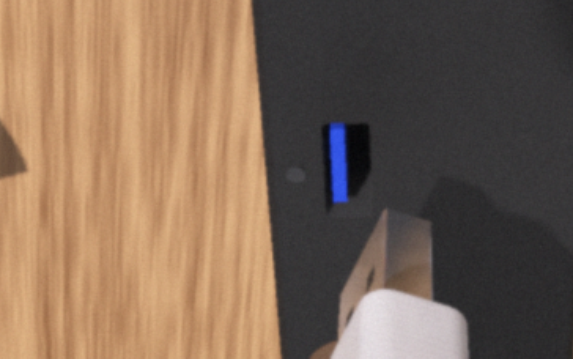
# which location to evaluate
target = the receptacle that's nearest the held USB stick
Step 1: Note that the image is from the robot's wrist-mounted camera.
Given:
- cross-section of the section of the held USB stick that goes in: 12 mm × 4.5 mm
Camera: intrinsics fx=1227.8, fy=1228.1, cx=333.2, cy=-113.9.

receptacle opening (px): (347, 171)
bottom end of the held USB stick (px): (385, 258)
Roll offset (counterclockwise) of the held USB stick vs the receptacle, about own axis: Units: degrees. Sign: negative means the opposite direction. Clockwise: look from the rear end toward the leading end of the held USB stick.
-21.8
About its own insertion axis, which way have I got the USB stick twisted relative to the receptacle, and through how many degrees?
Clockwise, through 21.8 degrees.
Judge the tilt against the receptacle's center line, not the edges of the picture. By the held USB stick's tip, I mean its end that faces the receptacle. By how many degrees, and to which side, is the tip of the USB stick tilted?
2.2° to the right
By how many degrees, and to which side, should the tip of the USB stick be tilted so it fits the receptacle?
2.2° to the left
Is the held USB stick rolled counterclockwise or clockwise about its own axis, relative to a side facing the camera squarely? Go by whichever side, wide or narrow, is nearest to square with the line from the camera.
clockwise
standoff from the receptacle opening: 13 mm
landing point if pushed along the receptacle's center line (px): (382, 163)
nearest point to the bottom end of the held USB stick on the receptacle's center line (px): (346, 266)
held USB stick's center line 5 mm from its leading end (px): (384, 300)
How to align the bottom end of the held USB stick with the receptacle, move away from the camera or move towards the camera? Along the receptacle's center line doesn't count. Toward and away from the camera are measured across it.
away
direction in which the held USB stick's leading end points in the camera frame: [0.05, -0.48, 0.88]
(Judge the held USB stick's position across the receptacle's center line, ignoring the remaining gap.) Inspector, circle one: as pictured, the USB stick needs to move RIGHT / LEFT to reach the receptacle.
Left
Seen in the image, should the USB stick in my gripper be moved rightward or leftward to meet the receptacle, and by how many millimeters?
Leftward, 4 mm
